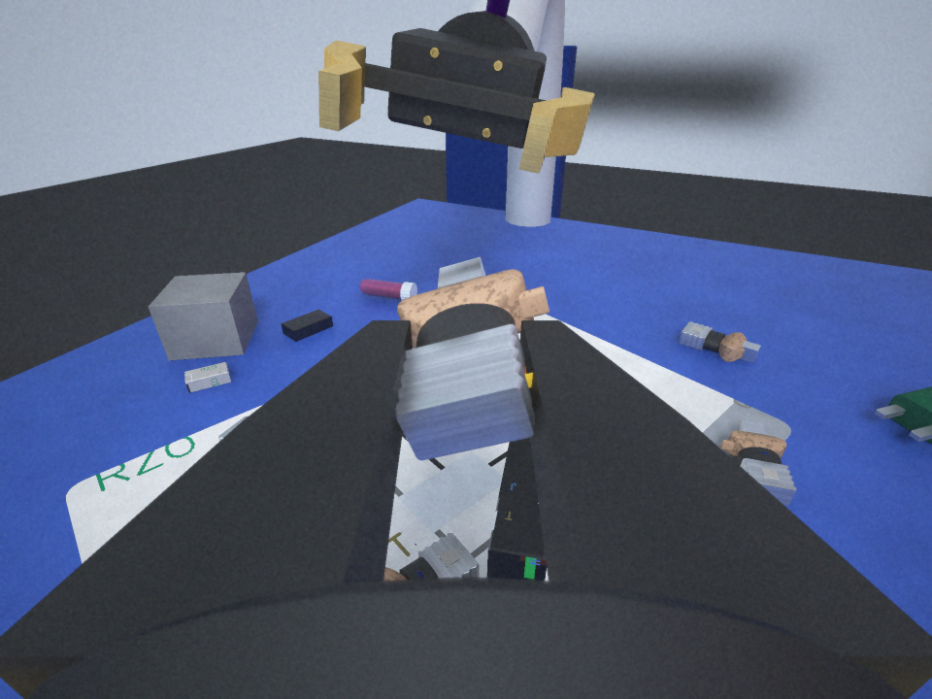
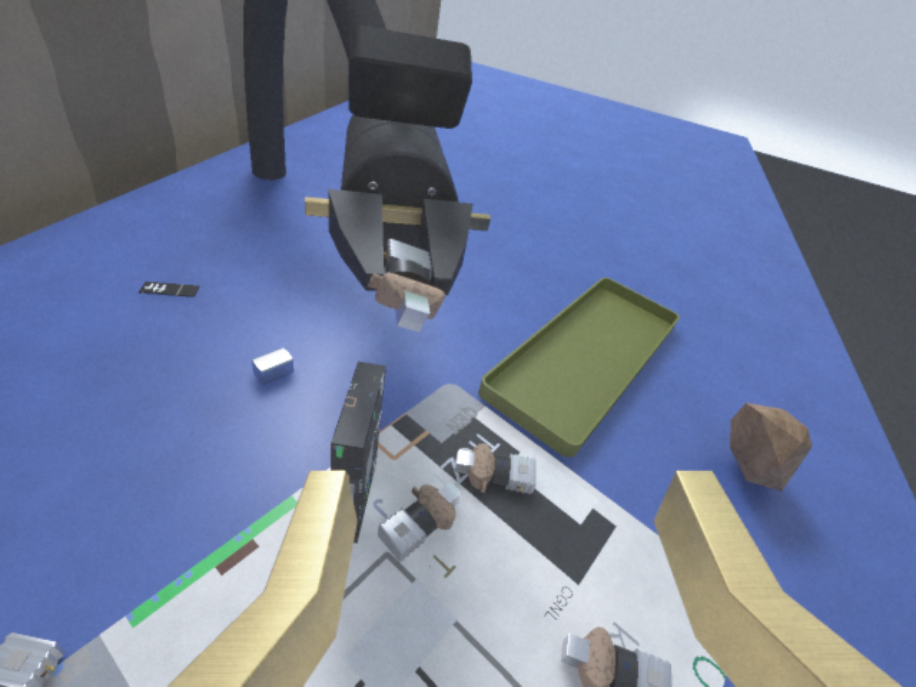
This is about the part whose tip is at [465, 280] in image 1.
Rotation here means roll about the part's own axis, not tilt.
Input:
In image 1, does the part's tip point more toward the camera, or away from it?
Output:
away
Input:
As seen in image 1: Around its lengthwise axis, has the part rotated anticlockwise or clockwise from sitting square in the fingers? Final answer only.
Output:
anticlockwise
